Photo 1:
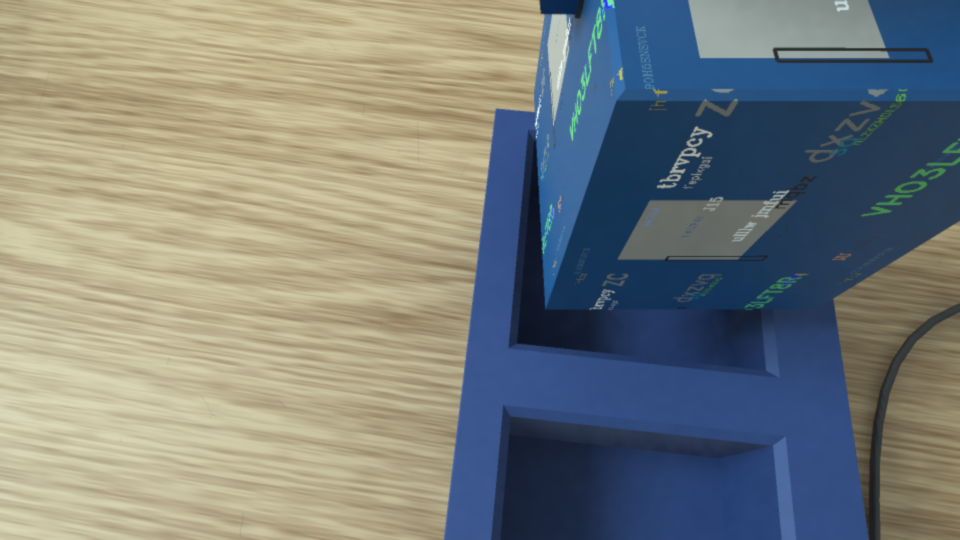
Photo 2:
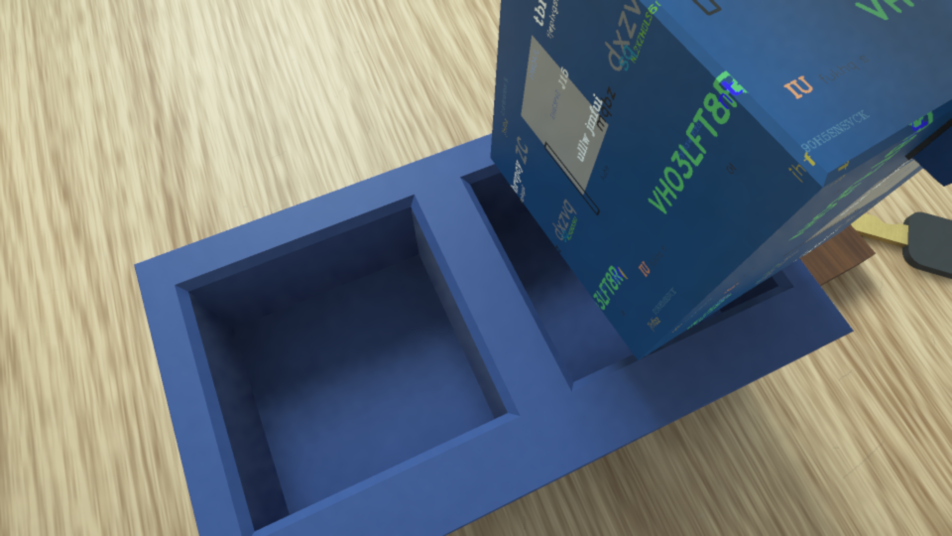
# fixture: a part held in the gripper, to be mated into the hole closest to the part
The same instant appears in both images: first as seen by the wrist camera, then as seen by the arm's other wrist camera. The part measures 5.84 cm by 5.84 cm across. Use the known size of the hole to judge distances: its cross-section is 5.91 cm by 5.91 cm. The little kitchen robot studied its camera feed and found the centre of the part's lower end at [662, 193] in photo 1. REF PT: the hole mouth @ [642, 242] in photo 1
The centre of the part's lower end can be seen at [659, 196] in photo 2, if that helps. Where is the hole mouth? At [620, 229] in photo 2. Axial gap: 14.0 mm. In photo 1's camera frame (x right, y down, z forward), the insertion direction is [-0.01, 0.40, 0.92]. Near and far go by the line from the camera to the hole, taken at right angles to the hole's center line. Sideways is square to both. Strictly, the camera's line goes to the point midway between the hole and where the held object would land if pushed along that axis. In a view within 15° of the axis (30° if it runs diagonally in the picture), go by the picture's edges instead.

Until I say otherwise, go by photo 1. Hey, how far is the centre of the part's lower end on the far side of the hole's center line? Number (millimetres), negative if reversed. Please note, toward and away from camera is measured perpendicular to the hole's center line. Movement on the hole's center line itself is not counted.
6
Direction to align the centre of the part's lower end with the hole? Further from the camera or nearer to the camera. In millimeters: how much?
nearer, 6 mm
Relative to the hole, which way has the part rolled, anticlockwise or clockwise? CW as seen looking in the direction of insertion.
anticlockwise
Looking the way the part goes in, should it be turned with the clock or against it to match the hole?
With it
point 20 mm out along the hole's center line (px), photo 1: [667, 202]
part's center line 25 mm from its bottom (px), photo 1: [700, 127]
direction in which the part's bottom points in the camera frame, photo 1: [-0.01, 0.40, 0.92]
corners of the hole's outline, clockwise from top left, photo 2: [469, 180], [657, 108], [782, 283], [575, 380]
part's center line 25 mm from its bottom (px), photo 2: [698, 130]
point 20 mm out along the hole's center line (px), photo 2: [642, 189]
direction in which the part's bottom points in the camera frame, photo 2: [-0.02, 0.41, 0.91]
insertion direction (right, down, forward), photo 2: [-0.02, 0.40, 0.92]
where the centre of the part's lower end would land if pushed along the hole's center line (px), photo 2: [642, 224]
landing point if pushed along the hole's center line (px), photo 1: [645, 221]
